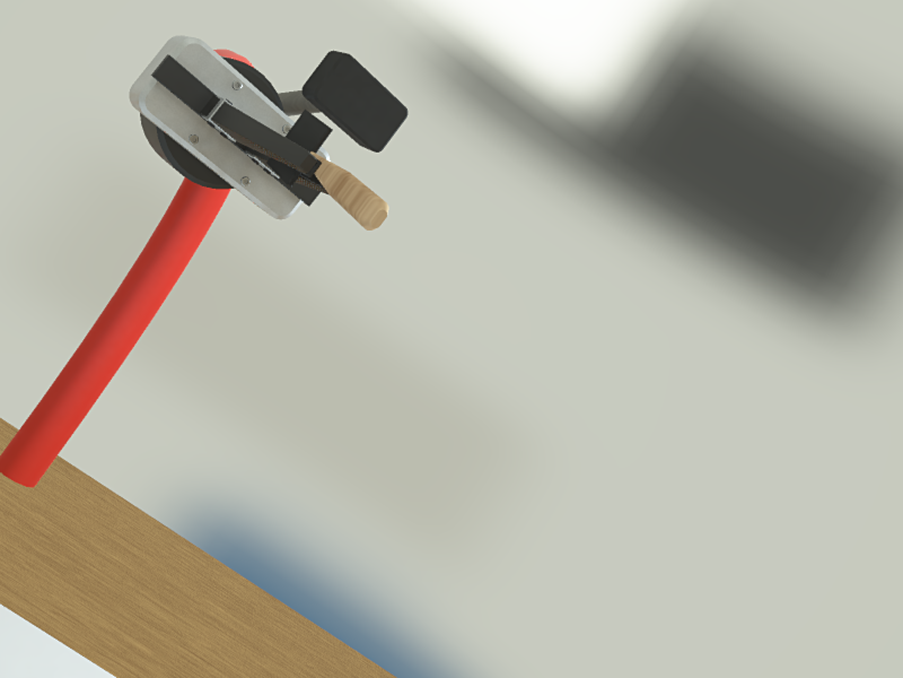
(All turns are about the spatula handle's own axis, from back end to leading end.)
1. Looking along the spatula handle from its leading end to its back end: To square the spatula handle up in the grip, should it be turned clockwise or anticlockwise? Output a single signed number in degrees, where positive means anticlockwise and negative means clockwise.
-4
